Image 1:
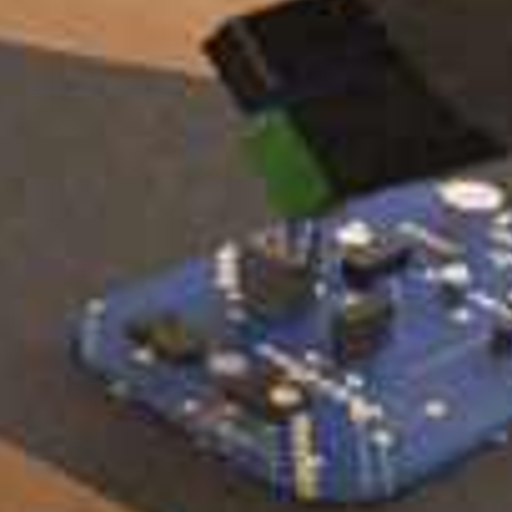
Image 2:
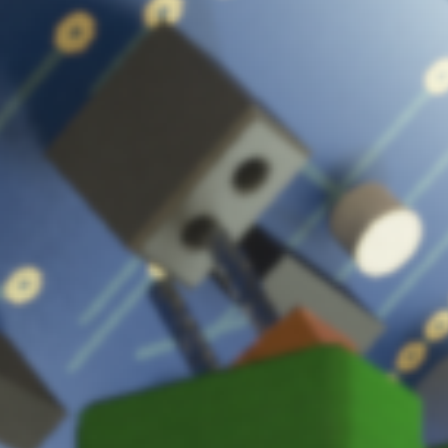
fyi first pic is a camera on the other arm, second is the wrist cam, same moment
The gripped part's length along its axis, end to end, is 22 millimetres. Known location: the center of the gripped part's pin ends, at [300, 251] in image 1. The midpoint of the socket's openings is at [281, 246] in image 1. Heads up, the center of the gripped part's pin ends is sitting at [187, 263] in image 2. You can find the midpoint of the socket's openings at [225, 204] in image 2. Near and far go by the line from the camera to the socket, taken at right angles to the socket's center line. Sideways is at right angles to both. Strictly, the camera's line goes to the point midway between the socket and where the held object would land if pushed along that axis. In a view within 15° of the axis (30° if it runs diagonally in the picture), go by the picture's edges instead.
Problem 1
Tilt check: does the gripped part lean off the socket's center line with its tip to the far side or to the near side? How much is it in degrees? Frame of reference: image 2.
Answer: Near side, 1 deg
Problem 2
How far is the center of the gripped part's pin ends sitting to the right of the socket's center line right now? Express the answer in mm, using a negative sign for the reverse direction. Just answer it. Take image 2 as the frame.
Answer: -3.1
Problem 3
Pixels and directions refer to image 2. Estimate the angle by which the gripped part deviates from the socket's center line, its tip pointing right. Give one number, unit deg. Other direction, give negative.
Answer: 9
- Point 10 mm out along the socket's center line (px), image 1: [288, 176]
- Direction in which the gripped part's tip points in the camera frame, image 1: [-0.09, 0.84, 0.54]
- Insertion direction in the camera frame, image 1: [0.00, 0.90, 0.44]
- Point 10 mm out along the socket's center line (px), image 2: [344, 330]
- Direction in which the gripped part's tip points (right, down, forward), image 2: [-0.42, -0.69, 0.59]
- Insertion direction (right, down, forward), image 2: [-0.53, -0.58, 0.62]
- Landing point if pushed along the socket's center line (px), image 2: [182, 256]
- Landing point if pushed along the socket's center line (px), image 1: [300, 255]
